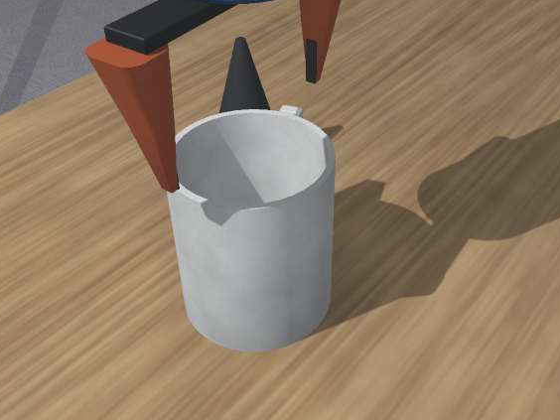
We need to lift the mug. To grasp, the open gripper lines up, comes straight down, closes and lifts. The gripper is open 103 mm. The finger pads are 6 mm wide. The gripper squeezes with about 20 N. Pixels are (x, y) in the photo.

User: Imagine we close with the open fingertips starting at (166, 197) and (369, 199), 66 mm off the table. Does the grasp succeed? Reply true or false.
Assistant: true
